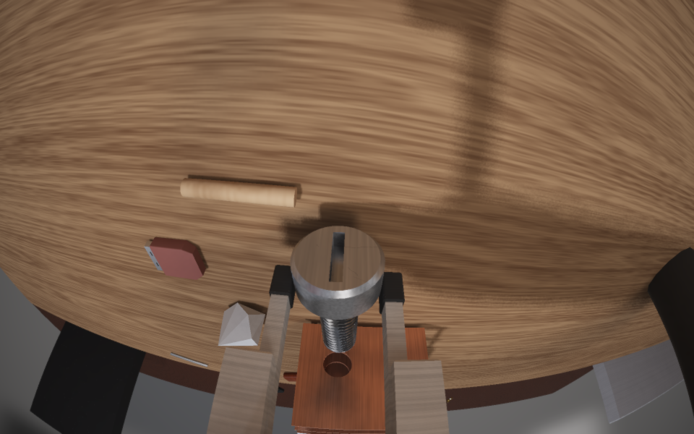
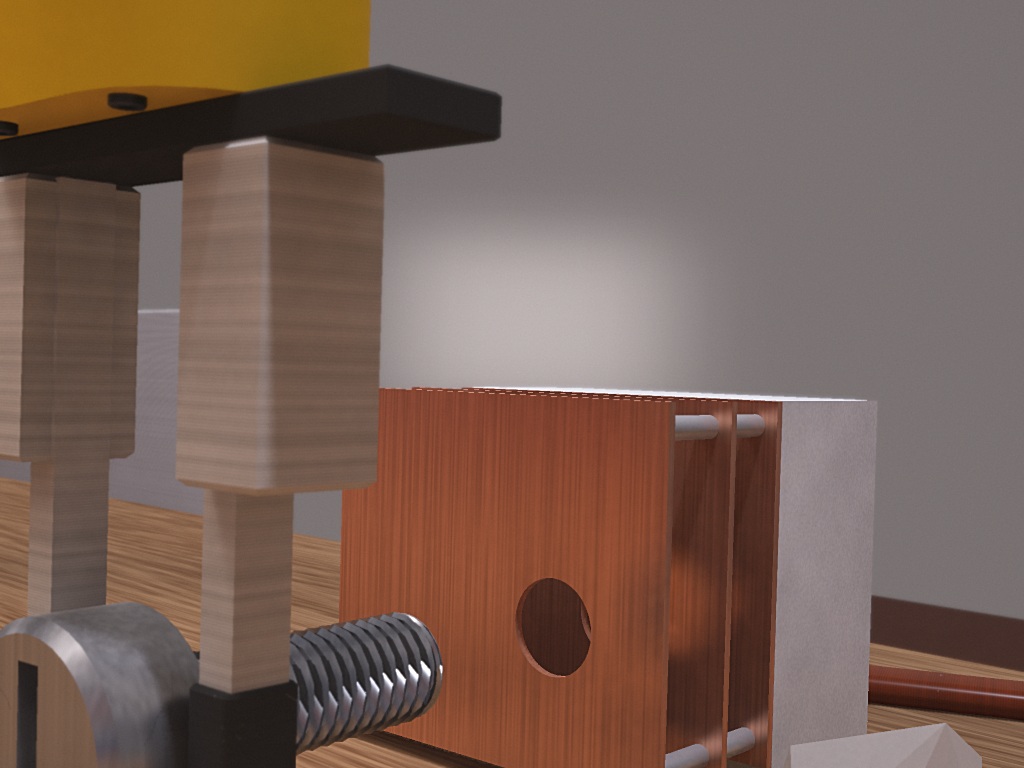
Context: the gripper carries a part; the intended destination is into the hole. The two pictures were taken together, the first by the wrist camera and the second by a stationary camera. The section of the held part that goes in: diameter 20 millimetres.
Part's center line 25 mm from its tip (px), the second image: (303, 690)
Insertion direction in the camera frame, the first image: [-0.06, 0.75, 0.66]
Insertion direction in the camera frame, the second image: [0.66, 0.01, 0.75]
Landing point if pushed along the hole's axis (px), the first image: (337, 362)
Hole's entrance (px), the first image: (337, 364)
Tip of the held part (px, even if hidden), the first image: (339, 338)
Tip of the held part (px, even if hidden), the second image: (405, 665)
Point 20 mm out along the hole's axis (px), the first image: (338, 354)
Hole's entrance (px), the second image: (552, 627)

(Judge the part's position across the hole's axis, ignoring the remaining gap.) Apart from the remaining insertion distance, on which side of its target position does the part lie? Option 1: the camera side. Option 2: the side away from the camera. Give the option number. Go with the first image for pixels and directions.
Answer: 2
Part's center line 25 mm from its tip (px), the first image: (339, 318)
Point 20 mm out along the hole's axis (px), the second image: (486, 641)
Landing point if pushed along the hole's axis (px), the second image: (552, 633)
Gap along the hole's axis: 42 mm

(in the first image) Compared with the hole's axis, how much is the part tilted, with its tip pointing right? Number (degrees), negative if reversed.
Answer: 3

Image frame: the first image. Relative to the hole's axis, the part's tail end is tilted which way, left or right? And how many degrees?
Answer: 3° left

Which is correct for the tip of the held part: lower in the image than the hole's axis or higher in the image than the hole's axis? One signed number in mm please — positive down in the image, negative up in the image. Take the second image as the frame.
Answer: 1

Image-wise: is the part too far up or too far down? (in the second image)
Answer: Too far down
